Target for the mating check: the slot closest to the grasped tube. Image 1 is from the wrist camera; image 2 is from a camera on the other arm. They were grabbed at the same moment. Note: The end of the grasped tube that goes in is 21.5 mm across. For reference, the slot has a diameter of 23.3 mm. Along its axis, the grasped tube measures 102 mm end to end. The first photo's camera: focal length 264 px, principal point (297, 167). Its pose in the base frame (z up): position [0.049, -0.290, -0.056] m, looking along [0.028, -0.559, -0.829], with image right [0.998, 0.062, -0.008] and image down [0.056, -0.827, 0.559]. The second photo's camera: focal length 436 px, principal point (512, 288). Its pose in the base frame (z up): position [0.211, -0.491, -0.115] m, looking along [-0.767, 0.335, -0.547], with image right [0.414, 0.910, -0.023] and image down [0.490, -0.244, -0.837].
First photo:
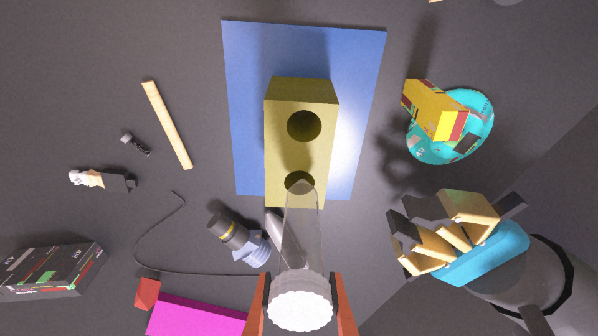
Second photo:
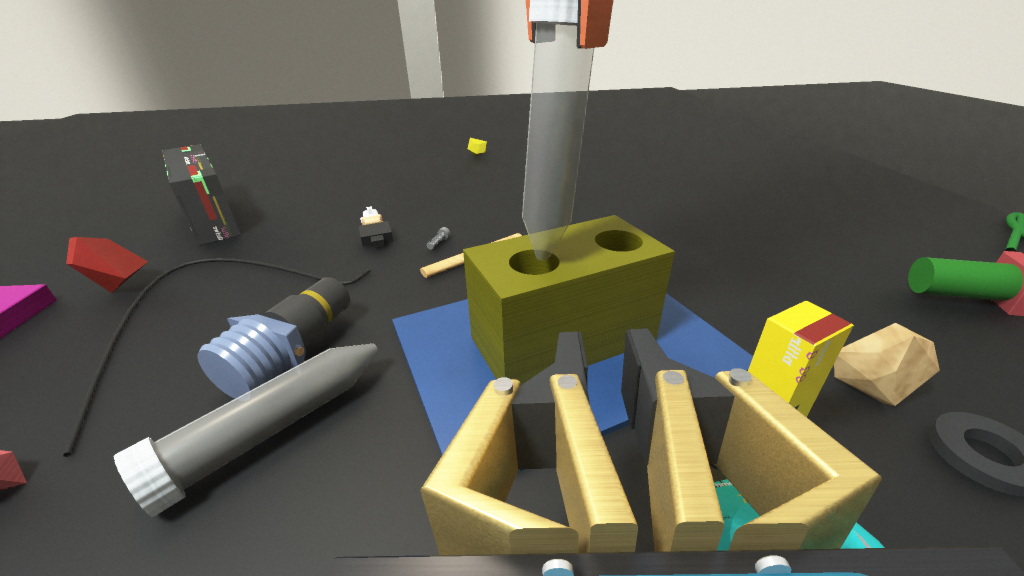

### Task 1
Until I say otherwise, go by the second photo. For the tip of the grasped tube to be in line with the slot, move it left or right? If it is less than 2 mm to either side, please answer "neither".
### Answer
Left
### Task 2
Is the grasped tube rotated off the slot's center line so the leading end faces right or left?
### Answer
Left
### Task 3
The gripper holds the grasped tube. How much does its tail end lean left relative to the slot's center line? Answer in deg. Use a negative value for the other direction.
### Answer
-4.5
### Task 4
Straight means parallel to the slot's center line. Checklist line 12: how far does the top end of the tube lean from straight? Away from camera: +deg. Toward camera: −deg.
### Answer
3.8°
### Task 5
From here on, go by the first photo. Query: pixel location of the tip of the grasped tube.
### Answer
(302, 181)
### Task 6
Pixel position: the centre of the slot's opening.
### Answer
(299, 183)
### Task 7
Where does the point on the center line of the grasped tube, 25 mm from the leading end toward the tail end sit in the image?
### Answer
(302, 201)
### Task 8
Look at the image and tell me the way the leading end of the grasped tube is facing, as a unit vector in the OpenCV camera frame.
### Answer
[0.02, -0.47, 0.88]
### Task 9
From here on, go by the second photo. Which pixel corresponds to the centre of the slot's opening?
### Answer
(534, 261)
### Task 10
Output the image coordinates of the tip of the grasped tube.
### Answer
(542, 258)
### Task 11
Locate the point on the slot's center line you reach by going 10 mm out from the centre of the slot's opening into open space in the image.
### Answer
(534, 242)
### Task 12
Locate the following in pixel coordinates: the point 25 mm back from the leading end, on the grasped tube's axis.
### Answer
(547, 205)
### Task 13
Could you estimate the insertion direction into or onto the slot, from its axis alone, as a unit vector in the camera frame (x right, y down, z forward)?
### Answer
[0.02, 0.84, 0.55]
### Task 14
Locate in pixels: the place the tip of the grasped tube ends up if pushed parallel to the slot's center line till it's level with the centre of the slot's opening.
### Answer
(542, 261)
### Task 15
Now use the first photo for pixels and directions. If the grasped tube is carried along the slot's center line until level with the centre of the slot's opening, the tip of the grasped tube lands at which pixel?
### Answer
(302, 179)
